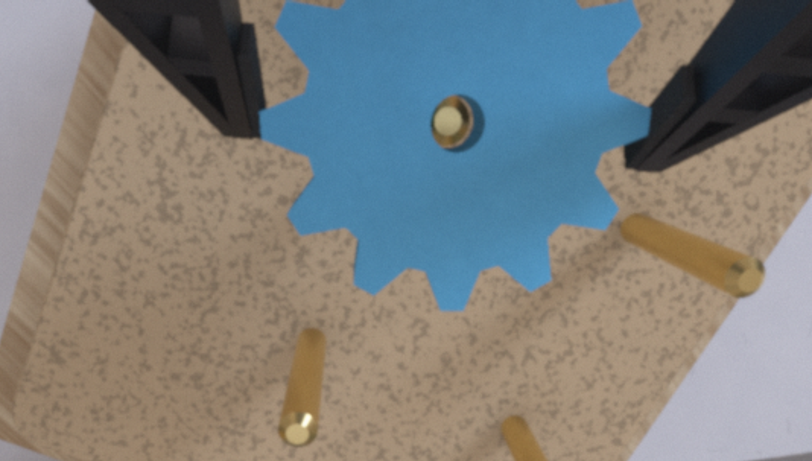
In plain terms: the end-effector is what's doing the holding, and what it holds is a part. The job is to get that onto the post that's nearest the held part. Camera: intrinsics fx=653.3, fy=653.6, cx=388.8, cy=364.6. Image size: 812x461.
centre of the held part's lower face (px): [448, 121]
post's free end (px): [447, 121]
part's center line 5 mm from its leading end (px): [453, 122]
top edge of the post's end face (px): [448, 106]
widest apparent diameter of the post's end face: 29 px
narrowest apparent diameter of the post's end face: 26 px
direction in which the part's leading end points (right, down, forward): [-0.05, -0.38, 0.92]

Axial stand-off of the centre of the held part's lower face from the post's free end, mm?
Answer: Can't tell exactly from nearly end-on: roughly 0 to 5 mm. A side view would settle it.
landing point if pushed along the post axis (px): [448, 121]
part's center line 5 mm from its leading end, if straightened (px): [453, 122]

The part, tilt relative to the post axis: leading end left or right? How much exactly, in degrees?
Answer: 0°

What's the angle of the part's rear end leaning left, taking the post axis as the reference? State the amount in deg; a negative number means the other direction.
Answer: 0

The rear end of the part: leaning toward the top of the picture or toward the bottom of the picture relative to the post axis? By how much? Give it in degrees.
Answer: 0°

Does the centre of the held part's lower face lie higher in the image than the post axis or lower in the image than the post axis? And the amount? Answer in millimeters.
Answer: 0 mm
